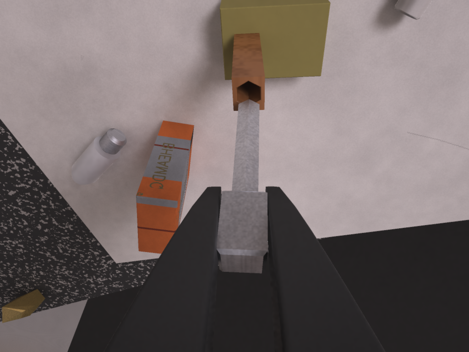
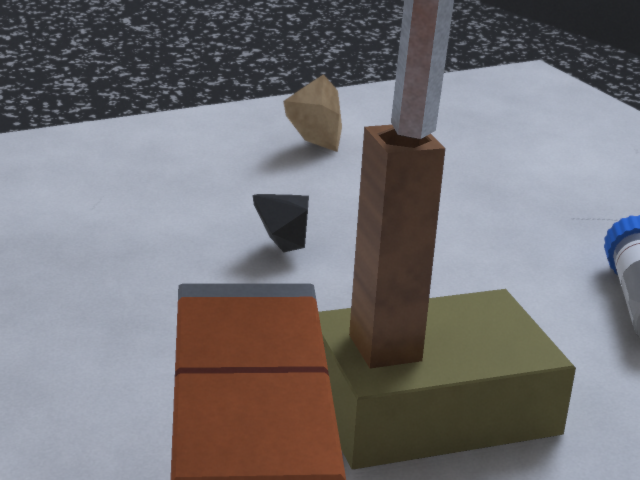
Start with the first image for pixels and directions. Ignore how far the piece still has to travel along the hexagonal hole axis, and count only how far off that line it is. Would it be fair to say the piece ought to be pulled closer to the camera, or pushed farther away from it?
pulled
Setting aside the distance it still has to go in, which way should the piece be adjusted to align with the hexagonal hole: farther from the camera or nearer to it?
Nearer
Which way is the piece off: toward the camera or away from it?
Away from the camera, 3.8 mm.
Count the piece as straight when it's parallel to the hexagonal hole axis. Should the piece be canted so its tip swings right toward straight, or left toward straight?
Left
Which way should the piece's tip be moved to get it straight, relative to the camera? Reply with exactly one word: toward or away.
away
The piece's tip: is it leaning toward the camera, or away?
toward
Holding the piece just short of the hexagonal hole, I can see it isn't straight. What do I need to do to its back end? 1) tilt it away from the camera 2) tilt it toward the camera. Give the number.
2
